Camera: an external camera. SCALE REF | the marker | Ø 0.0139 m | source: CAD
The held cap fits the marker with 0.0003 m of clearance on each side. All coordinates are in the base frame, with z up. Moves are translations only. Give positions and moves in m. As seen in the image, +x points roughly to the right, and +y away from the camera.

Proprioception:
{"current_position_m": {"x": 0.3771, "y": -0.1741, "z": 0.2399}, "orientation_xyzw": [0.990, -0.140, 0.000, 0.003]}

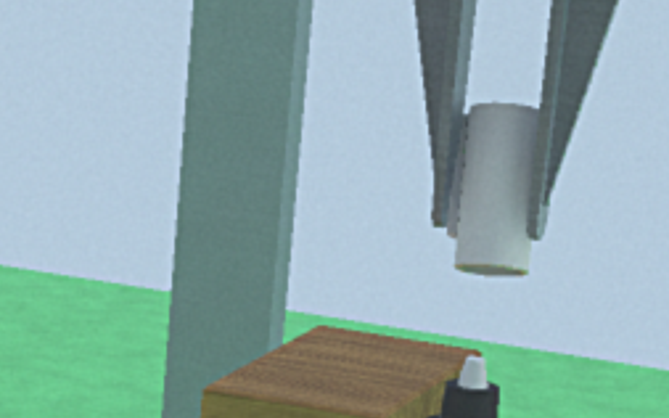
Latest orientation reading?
[0.990, -0.140, 0.000, 0.003]
